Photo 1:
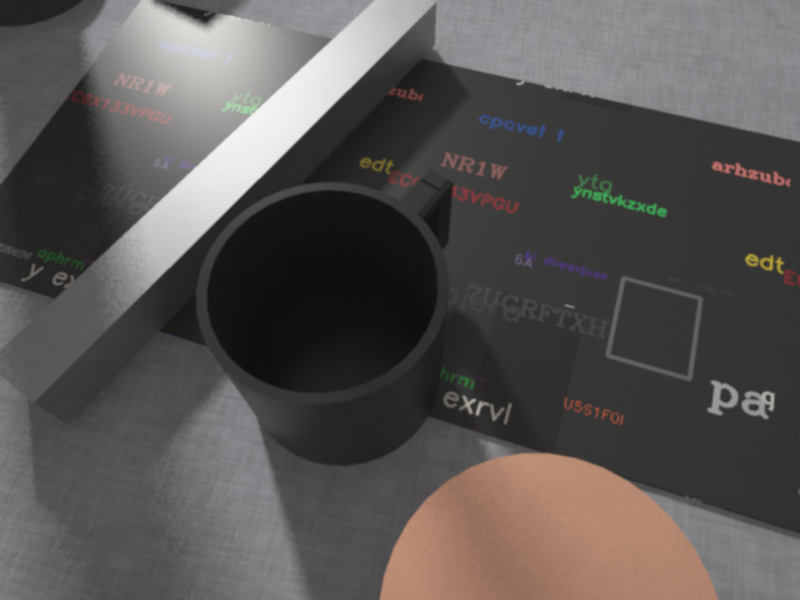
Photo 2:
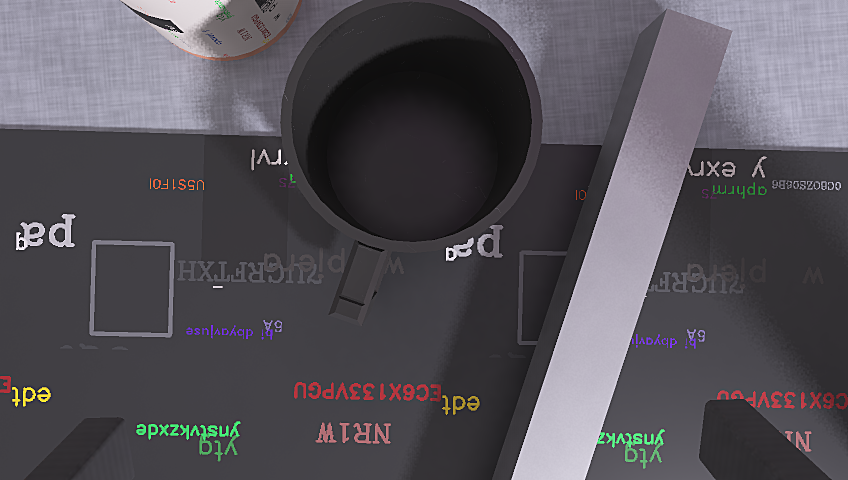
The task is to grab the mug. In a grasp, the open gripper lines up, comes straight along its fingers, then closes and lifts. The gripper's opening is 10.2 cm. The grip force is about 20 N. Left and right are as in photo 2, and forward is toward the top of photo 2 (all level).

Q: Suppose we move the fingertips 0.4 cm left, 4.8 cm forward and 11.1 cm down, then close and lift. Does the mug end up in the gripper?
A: Yes.

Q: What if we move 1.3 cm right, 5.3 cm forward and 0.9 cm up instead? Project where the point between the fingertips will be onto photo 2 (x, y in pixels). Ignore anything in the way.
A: (498, 134)

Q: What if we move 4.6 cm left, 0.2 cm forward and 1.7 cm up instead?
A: (109, 467)
